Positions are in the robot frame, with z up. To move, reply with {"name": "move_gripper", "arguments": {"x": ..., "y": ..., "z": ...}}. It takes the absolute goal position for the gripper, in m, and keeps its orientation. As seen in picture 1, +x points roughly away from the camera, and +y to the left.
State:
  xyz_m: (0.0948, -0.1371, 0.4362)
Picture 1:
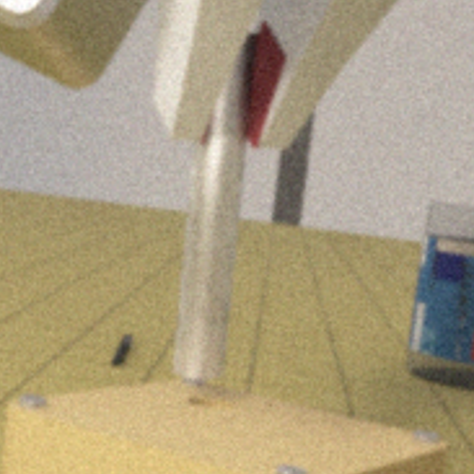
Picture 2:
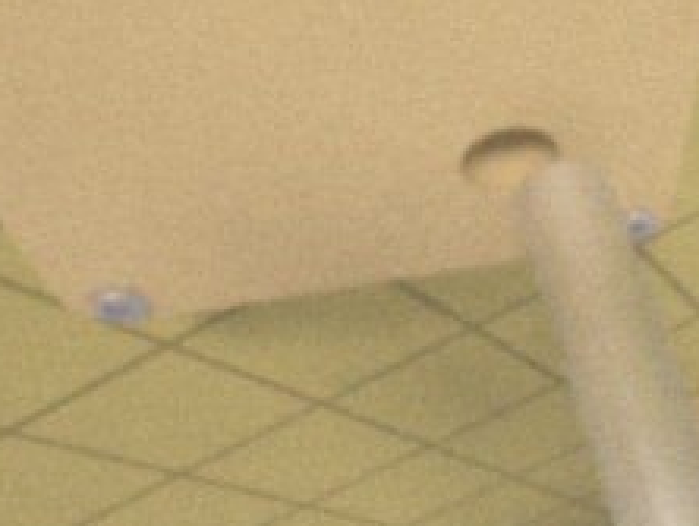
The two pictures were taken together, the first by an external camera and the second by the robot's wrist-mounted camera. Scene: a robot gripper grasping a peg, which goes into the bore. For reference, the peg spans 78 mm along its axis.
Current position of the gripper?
(0.0948, -0.1371, 0.4362)
